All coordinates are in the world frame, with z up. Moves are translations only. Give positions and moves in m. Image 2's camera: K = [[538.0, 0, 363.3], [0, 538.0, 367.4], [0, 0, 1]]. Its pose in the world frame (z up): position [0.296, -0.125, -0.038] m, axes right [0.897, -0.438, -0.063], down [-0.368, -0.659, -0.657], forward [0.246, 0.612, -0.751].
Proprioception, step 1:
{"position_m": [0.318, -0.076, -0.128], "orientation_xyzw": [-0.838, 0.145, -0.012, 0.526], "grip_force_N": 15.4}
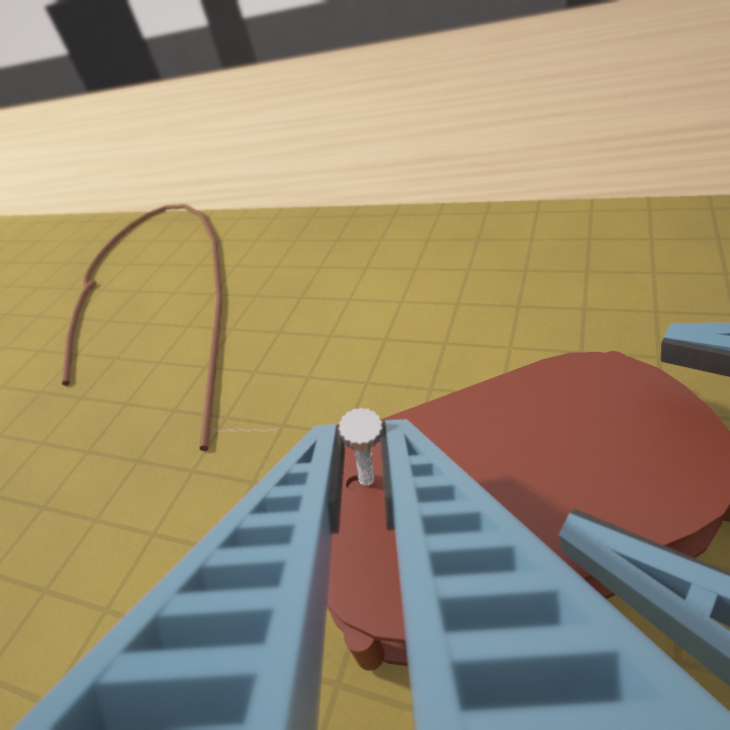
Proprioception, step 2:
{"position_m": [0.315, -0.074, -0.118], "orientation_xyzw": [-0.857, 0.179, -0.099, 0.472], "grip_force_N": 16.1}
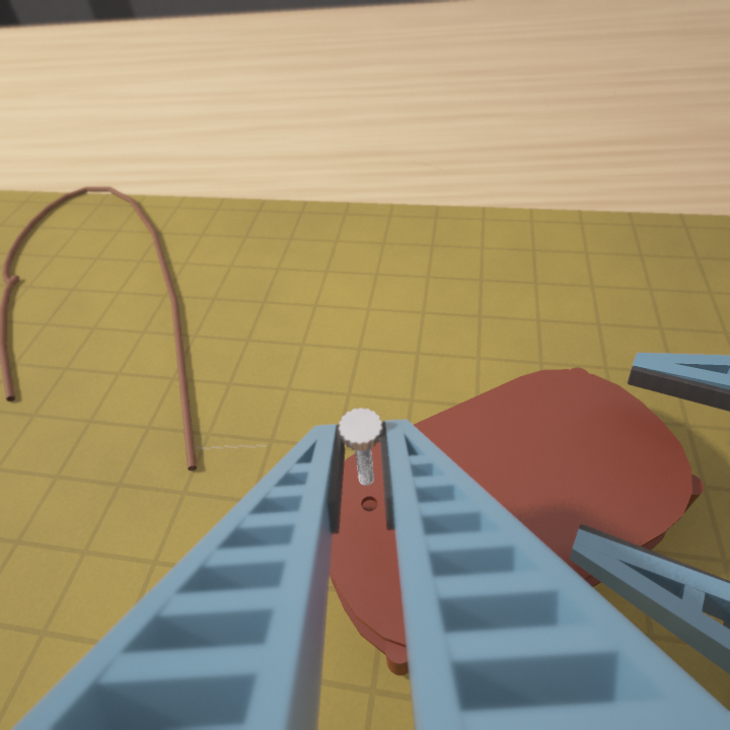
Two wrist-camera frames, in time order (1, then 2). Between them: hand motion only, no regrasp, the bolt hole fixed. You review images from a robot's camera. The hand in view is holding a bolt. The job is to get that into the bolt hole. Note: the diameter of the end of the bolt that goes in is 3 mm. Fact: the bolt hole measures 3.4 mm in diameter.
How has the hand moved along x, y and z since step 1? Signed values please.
[-0.003, 0.002, 0.010]

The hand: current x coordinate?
0.315

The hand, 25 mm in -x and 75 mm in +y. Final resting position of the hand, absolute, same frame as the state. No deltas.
[0.290, 0.001, -0.118]
